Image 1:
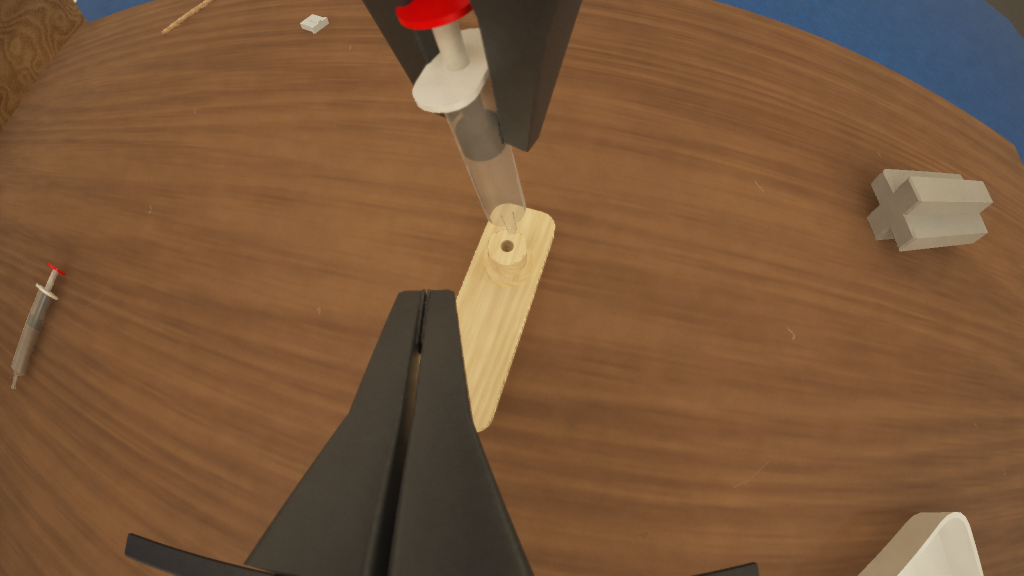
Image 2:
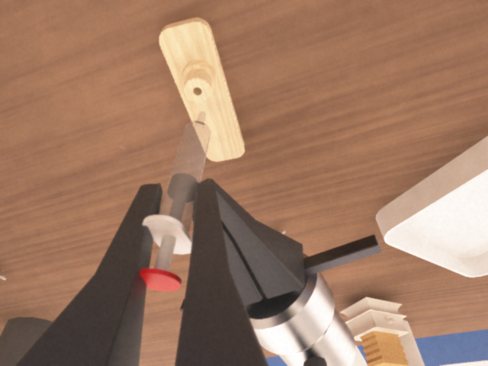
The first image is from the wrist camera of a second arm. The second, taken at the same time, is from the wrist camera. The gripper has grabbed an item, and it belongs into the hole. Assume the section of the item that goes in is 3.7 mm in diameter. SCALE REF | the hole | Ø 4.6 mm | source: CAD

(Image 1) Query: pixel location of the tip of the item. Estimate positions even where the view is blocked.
(512, 230)
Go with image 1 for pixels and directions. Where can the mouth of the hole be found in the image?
(507, 246)
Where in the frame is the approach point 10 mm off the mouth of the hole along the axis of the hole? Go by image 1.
(506, 231)
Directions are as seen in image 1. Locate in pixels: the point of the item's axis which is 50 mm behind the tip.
(474, 115)
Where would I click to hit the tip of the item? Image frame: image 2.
(202, 113)
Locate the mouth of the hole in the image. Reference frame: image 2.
(197, 91)
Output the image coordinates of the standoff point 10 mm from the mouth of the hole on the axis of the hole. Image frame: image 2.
(195, 102)
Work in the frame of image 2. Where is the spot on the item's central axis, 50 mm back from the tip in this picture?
(179, 201)
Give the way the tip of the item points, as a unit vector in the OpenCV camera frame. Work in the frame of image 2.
[0.08, -0.77, 0.63]
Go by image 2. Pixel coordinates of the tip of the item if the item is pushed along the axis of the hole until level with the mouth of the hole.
(204, 94)
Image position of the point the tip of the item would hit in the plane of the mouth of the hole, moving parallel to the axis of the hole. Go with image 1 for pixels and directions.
(513, 254)
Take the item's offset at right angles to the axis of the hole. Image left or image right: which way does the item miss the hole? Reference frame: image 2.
Image right
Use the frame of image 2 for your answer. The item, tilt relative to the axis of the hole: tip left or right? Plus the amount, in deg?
right, 6°
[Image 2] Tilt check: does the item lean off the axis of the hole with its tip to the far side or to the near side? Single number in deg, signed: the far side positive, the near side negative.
-6
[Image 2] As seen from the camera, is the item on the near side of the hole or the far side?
far
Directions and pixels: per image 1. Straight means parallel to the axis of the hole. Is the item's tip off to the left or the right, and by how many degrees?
The right, 8°
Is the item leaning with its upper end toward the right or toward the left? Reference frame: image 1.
Its upper end is leaning toward the left.
